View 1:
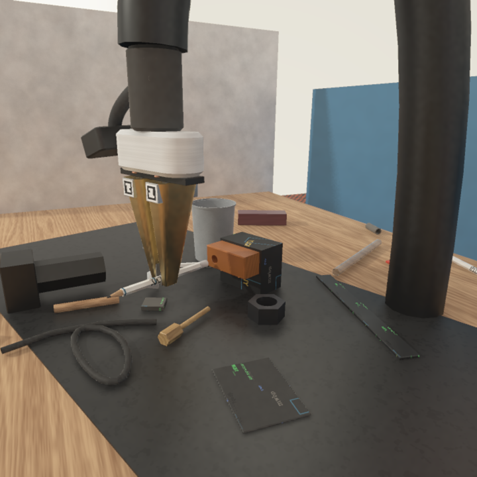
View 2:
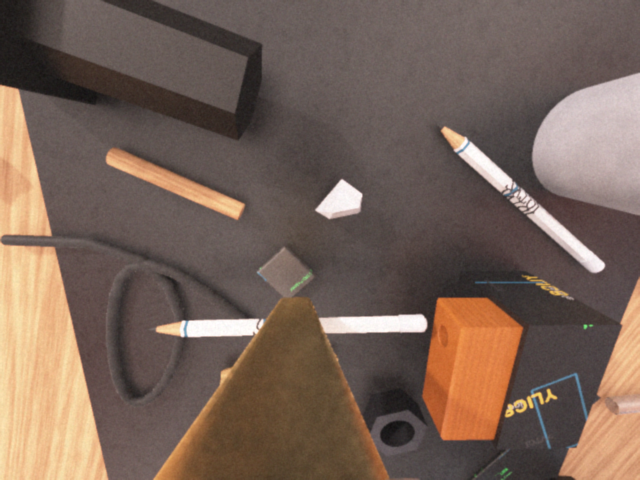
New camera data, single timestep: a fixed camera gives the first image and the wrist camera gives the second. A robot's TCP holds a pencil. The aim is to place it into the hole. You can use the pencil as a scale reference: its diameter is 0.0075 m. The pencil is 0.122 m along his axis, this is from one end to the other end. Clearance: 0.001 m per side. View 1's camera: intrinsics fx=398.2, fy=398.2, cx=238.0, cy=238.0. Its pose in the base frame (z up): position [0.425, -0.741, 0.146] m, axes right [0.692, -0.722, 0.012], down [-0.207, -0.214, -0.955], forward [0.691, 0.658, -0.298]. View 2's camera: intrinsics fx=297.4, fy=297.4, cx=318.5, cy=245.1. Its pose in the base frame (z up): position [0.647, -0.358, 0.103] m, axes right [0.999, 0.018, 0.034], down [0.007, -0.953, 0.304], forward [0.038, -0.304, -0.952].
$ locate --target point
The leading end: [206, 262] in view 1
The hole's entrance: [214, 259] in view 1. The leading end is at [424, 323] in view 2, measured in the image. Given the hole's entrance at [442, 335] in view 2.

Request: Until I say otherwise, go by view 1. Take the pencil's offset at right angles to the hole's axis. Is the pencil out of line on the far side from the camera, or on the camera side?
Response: On the far side from the camera, 5.4 mm.
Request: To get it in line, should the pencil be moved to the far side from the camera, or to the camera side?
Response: To the camera side, 5.4 mm.
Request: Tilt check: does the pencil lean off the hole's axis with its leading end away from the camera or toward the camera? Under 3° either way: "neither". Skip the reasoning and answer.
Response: neither
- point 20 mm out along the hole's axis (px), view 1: [200, 263]
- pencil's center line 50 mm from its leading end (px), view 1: [170, 275]
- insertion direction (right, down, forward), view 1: [0.69, -0.21, 0.69]
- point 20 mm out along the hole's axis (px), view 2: [398, 336]
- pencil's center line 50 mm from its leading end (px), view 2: [313, 325]
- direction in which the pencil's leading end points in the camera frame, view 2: [1.00, -0.01, 0.03]
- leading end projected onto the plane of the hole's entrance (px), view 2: [440, 323]
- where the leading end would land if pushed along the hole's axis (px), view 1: [211, 261]
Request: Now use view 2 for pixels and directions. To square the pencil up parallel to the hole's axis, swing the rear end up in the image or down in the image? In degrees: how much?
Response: up, 1°
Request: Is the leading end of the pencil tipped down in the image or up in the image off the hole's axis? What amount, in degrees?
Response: up, 1°
